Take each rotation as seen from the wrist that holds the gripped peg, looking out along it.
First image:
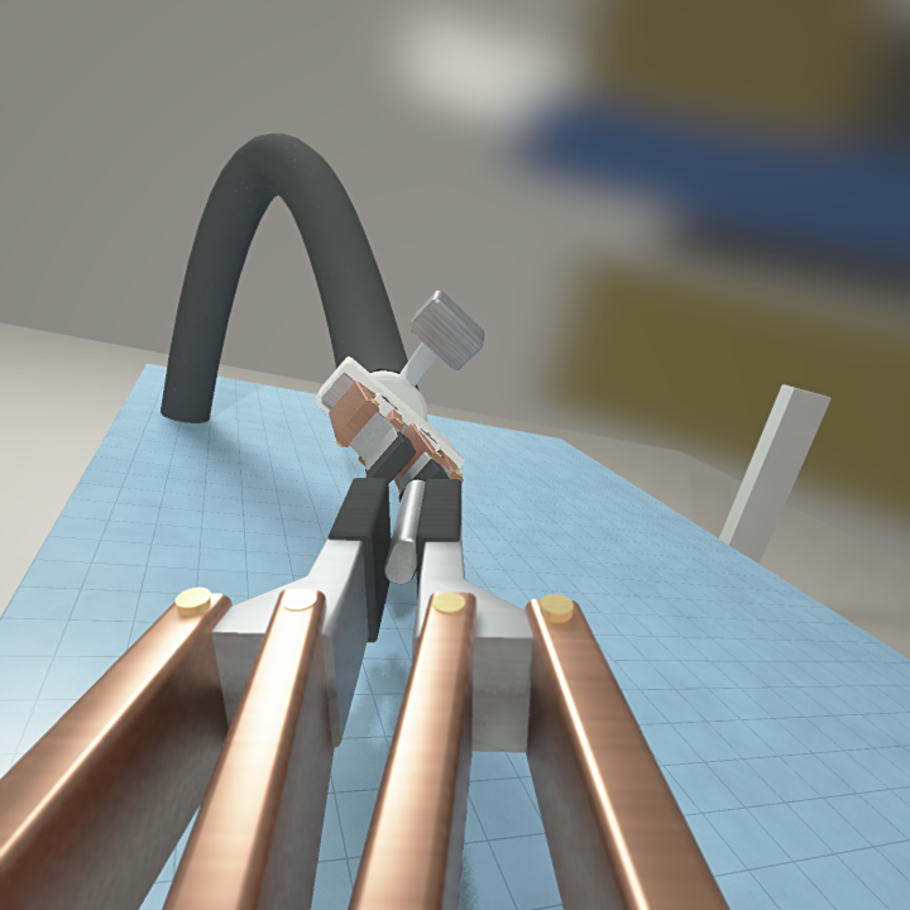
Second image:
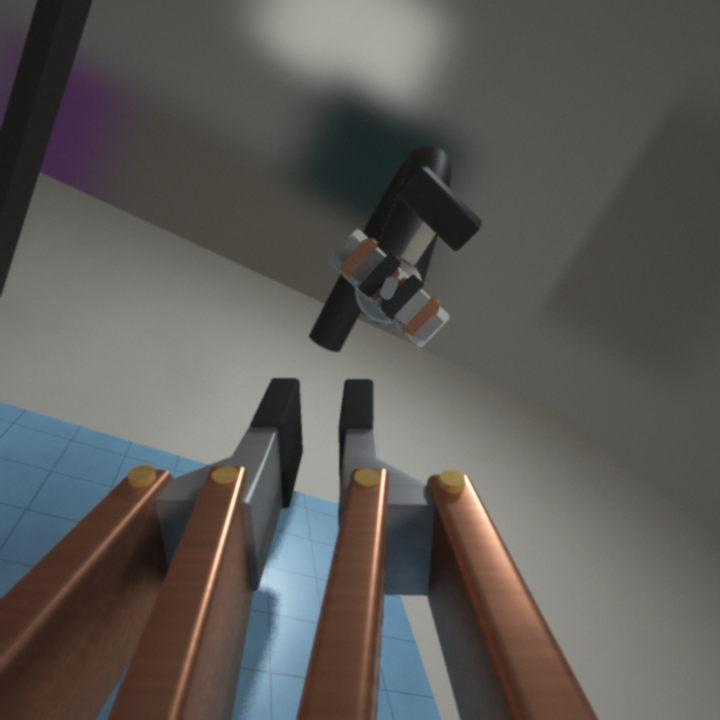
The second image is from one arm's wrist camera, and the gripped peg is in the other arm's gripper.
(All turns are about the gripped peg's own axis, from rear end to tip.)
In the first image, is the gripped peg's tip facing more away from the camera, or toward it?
away

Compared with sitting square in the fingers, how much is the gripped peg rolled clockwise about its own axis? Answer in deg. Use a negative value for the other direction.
20

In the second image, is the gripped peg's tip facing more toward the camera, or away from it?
toward

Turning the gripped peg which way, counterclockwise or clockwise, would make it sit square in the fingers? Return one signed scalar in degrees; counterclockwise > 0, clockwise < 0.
20
